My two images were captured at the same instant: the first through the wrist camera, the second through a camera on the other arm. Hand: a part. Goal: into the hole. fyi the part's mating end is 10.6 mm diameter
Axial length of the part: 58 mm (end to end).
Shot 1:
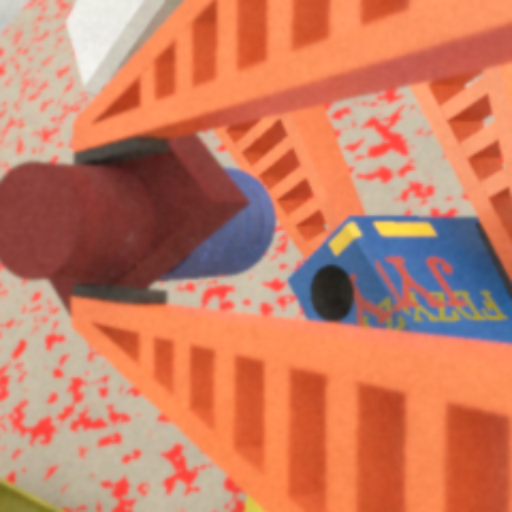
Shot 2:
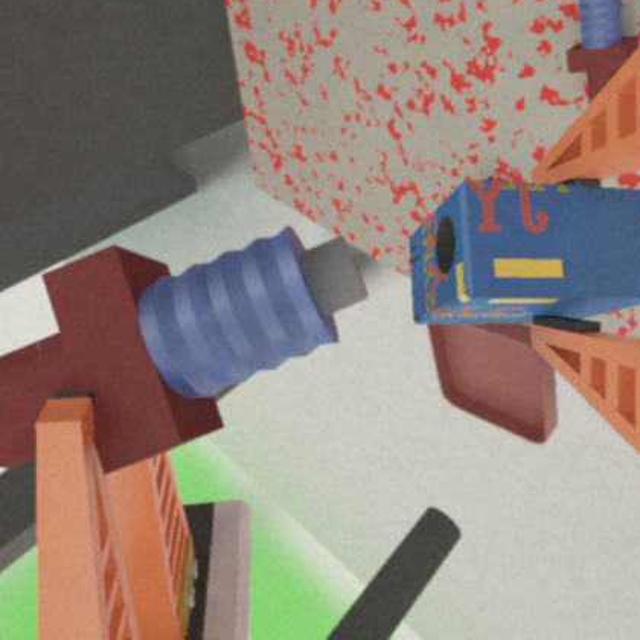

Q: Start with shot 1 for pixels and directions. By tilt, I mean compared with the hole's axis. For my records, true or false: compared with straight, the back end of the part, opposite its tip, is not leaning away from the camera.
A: True
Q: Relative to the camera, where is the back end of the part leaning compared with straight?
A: Toward the camera
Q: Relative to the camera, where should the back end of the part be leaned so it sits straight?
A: Away from the camera
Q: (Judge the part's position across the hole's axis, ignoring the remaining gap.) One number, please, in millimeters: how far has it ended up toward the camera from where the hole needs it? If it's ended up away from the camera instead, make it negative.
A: -1 mm
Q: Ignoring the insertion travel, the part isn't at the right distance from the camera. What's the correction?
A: Bring it closer to the camera.
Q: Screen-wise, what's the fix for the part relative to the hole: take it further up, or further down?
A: Take it further down on the screen.
